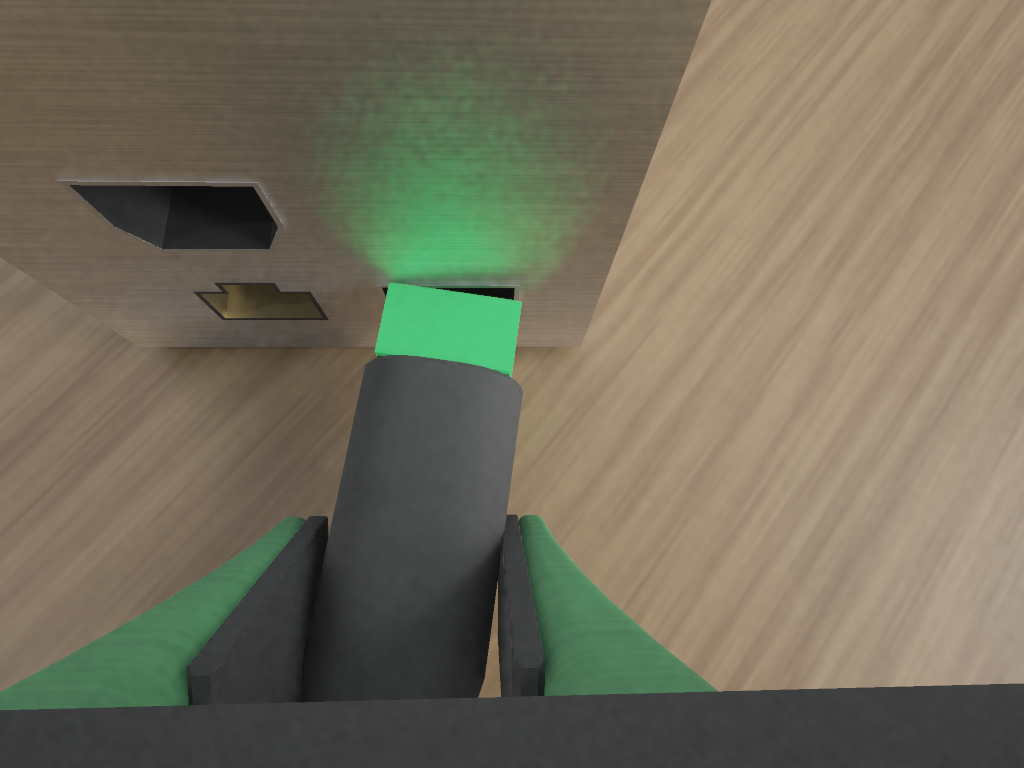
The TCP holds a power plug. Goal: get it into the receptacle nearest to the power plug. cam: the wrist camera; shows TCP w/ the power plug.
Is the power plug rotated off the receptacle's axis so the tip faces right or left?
Right
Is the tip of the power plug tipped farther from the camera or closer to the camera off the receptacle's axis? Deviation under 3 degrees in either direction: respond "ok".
ok
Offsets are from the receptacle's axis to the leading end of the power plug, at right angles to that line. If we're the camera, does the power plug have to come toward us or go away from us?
away from us
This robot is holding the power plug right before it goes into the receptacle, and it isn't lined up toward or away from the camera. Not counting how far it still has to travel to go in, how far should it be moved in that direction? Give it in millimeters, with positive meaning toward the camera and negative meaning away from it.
-2 mm
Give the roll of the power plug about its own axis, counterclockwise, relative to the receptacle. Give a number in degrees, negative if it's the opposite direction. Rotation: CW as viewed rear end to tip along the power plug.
-1
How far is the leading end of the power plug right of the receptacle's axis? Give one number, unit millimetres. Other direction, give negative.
1
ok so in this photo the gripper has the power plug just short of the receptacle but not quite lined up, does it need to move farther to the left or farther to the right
farther to the left
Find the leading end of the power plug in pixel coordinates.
(457, 308)
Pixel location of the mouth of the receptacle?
(451, 306)
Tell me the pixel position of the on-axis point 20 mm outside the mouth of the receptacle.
(448, 472)
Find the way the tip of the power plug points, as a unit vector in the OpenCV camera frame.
[0.13, -0.95, 0.29]
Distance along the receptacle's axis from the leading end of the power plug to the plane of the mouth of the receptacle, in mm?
1 mm
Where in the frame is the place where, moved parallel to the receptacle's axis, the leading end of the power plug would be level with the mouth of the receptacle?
(457, 299)
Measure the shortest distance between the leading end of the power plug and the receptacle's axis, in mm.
2 mm
